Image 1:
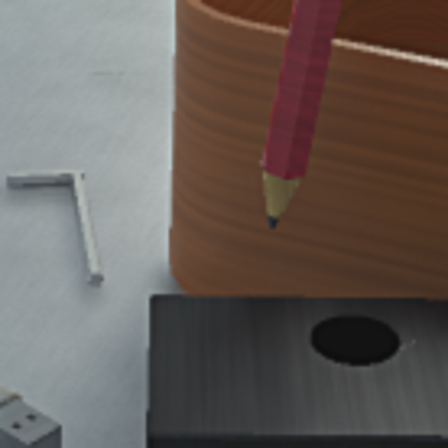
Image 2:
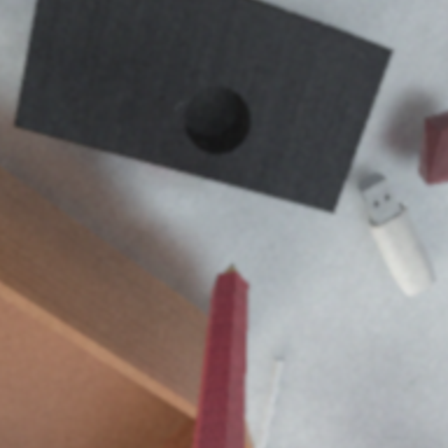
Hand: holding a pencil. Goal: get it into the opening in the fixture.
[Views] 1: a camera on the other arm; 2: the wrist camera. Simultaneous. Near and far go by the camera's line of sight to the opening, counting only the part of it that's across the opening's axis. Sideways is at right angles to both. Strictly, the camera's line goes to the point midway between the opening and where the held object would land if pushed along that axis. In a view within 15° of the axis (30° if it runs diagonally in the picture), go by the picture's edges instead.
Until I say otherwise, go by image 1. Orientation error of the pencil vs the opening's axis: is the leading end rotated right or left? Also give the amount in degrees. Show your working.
Leading end at (271, 228)
30 mm back along its center line: (302, 74)
If it were straight, that would be at (278, 78)
The difference has a component of 23.1 px right
At about 5.62 px/mm, that's 23.1 / 5.62 = 4.1 mm
Its rear end leans asin(4.1 / 30) = 8° that way, so its leading end points left
=> 8° left

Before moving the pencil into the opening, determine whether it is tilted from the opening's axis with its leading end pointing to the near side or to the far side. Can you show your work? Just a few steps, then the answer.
If it were straight, the pencil would be seen about 61° from end-on
It's seen about 67° from end-on
Its rear end leans 67 - 61 = 6° to the far side, so its leading end points to the near side
=> near side

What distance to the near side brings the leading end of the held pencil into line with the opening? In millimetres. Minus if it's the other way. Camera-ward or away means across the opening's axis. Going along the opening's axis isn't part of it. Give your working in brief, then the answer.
Image 1: leading end at (271, 228), opening at (354, 339)
Image 2: leading end at (232, 265), opening at (217, 121)
Let g be the gap along the axis, d the offset away from image 1's camera, and s the offset to the right in image 1
s ≈ -15.8 mm
In image 1 it looks 18.5 mm out along the axis: 0.84 g + 0.54 d + 0.02 s = 18.5
In image 2 it looks -14.6 mm across the axis (right is positive): -0.79 d - 0.61 s = -14.6
Solving: g = 2.7 mm, d = 30.7 mm
=> 30.7
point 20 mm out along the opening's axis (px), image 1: (362, 234)
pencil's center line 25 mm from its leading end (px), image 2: (228, 314)
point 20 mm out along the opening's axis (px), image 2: (229, 142)
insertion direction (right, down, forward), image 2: [-0.21, -0.46, 0.86]
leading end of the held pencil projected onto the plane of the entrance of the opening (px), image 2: (230, 261)
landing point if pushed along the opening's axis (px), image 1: (270, 241)

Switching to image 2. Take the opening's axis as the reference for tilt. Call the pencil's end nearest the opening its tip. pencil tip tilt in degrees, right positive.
10

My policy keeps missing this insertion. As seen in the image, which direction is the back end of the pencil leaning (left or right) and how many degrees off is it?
Left, 10 degrees
